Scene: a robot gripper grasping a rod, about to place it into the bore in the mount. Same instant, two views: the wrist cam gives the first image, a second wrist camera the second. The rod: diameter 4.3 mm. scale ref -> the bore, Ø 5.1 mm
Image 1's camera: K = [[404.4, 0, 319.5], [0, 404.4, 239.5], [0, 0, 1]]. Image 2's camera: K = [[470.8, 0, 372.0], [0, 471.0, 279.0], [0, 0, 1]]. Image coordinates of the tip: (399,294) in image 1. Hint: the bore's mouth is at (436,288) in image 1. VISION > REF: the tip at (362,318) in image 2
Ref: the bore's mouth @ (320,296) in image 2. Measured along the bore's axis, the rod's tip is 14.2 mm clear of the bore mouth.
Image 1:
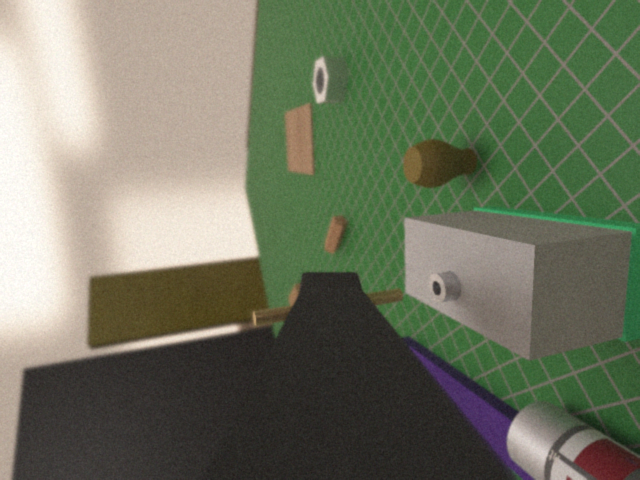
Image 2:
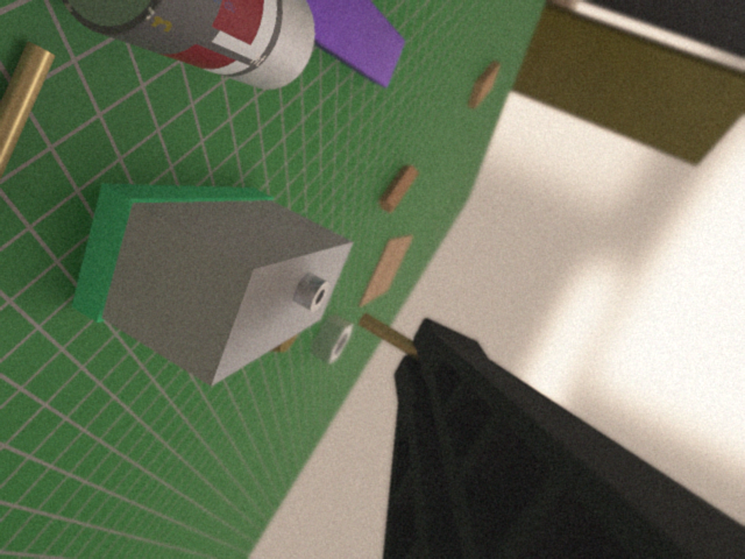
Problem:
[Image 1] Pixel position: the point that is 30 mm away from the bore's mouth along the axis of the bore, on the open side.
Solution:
(355,301)

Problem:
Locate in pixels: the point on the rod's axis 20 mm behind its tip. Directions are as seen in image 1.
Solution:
(344,303)

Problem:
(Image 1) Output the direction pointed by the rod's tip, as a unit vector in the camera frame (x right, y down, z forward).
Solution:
[0.93, -0.09, 0.36]

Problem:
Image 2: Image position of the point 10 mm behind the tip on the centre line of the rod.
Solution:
(391,336)

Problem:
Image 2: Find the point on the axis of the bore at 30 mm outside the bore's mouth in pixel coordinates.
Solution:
(410,345)

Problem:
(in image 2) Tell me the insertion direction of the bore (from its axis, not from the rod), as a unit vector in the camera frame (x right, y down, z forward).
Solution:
[-0.87, -0.45, 0.20]

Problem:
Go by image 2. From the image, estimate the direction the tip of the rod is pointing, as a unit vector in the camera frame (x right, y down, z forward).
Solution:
[-0.84, -0.48, 0.24]

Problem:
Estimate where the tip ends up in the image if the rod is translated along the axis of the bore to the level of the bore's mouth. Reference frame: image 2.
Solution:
(320,296)

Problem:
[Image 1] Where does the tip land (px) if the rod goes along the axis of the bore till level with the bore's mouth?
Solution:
(436,288)

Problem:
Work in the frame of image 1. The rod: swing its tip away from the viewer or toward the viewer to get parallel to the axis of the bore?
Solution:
toward

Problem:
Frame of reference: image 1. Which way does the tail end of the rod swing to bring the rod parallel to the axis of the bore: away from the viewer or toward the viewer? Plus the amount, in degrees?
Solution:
away, 3 degrees

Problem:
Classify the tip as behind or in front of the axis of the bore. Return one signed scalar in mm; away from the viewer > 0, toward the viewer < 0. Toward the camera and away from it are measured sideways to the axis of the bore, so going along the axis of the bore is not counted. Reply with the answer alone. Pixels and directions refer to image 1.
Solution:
0
